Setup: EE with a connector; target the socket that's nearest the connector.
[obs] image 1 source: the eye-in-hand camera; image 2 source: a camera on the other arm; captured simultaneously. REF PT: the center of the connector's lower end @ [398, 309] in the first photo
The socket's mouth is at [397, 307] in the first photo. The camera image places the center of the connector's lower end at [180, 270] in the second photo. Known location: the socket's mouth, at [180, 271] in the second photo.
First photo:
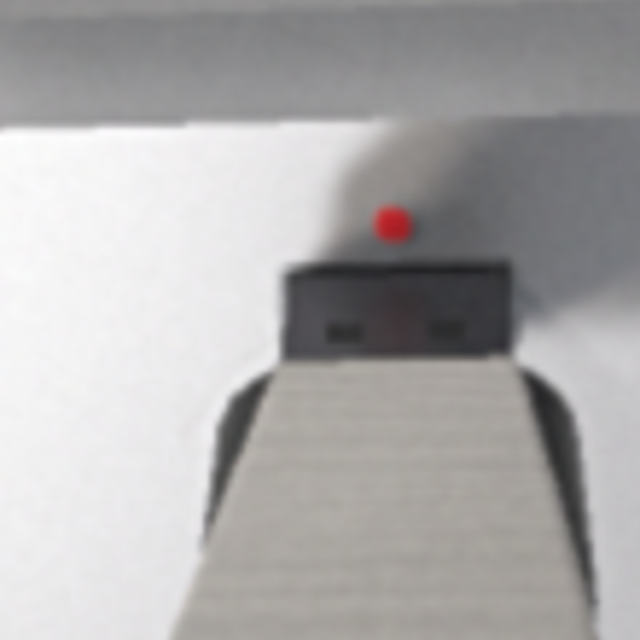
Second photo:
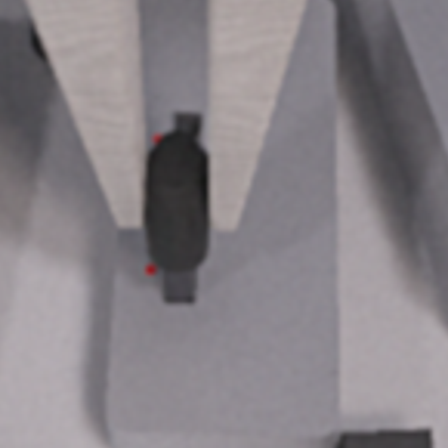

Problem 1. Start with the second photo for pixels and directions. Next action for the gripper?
It's lined up and straight, so guide it straight in.
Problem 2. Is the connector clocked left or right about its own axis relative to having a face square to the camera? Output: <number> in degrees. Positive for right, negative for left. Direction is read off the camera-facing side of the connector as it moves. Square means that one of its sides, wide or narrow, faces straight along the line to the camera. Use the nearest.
-4
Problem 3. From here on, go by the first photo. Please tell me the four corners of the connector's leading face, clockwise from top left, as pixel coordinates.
[284, 275], [509, 268], [512, 342], [290, 348]
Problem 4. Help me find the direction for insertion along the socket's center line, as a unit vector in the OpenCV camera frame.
[0.06, -0.31, 0.95]
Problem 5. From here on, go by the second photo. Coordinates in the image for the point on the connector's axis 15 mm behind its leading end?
[178, 217]
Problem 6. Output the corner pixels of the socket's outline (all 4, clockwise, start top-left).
[168, 241], [195, 241], [193, 302], [165, 301]
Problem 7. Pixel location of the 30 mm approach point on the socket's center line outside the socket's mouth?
[176, 160]
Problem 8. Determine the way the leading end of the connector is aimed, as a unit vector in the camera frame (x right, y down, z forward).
[-0.01, 0.42, 0.91]
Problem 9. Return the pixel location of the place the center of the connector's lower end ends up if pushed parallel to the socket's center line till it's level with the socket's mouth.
[180, 271]
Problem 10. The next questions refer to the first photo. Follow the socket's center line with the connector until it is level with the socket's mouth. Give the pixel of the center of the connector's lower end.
[398, 307]
